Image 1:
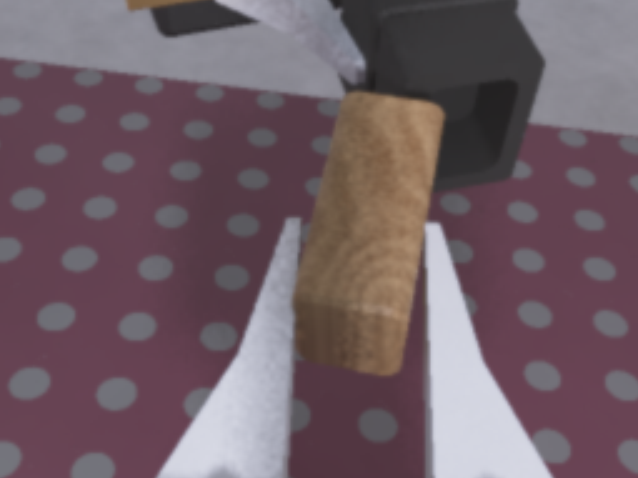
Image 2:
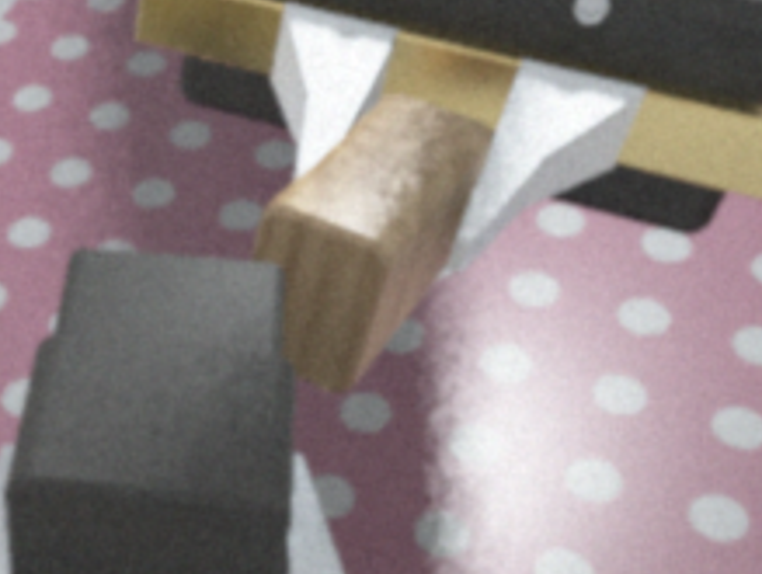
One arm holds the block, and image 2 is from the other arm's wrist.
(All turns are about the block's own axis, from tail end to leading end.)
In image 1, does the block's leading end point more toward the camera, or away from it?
away
